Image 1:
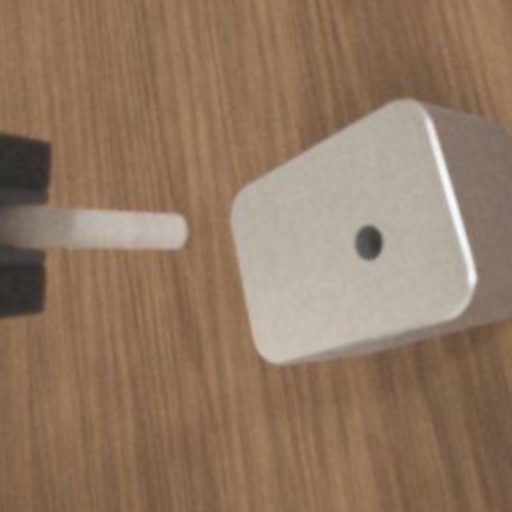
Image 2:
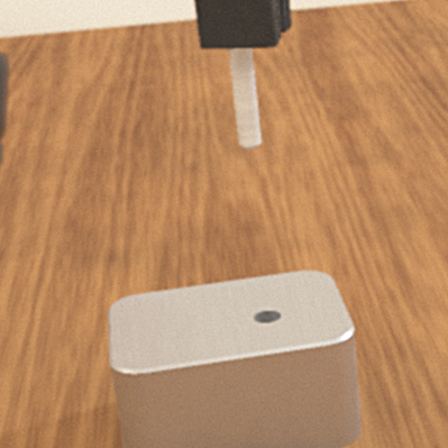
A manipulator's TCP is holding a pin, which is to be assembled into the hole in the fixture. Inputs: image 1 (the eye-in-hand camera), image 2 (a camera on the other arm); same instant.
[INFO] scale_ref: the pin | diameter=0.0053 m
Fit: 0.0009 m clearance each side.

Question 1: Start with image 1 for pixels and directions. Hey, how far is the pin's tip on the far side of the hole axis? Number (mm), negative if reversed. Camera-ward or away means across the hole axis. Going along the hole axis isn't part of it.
-0.1
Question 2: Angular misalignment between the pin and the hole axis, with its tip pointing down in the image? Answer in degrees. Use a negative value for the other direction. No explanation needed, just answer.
0
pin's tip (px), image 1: (181, 232)
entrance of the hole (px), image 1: (368, 242)
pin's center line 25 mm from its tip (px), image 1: (21, 226)
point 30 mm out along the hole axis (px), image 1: (252, 239)
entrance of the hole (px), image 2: (267, 316)
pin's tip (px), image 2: (250, 146)
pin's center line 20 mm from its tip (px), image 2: (241, 63)
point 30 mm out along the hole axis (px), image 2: (255, 205)
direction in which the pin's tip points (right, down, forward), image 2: [0.06, 0.91, 0.41]
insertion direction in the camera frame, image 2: [0.06, 0.91, 0.41]
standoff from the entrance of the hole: 44.5 mm
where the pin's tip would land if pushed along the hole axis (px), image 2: (268, 315)
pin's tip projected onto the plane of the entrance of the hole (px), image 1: (369, 238)
